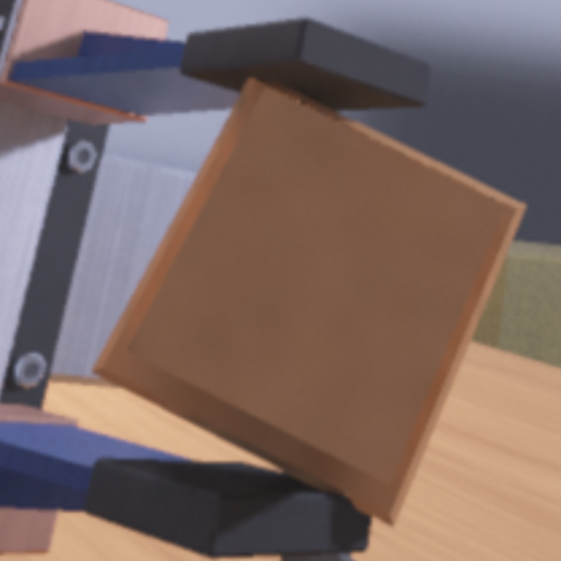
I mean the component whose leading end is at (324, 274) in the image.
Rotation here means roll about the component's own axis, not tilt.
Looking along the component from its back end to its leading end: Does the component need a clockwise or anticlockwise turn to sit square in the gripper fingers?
clockwise
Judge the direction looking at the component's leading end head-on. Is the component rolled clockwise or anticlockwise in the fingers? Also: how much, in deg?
clockwise, 18 degrees
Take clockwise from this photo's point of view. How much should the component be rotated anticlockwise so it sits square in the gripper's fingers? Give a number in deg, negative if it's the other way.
18
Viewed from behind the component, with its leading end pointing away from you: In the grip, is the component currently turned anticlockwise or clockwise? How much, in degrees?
anticlockwise, 18 degrees
